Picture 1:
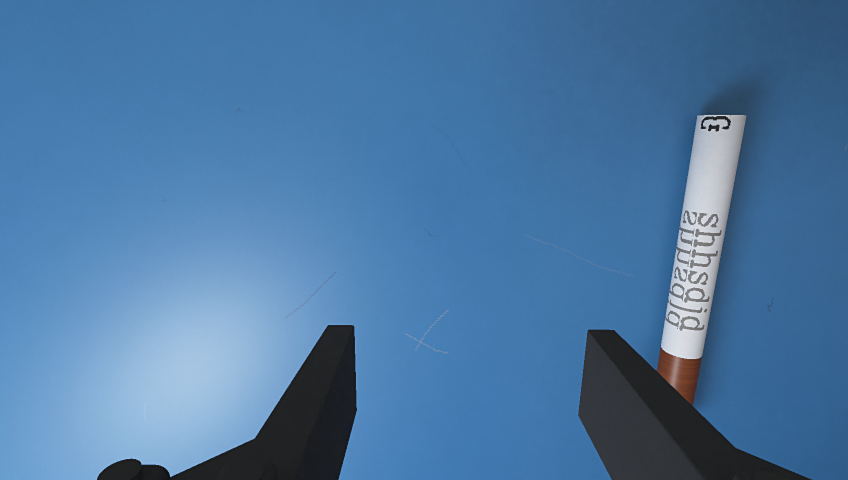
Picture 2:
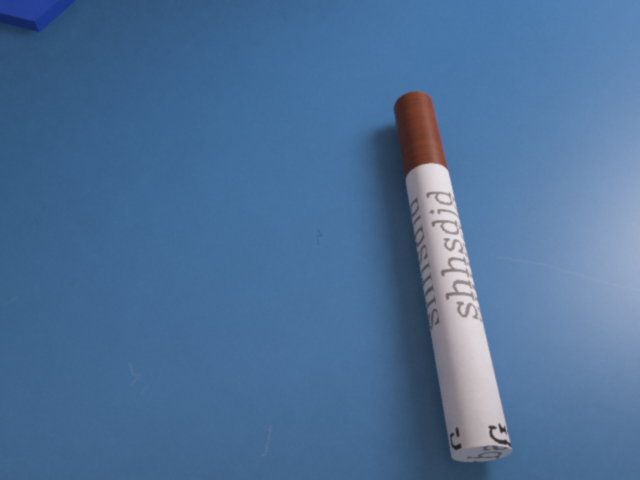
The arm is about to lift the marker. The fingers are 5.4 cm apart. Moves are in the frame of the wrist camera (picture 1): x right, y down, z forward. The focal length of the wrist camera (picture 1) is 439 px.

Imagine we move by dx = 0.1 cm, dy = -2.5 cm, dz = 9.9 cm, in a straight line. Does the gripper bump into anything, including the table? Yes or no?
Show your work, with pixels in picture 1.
Path of the gripper's tip: [468, 372] to [450, 254]
Height above the table: 9.3 cm to -1.0 cm
After 9.3 cm, a finger hits the table at [513, 236].
Answer: Yes
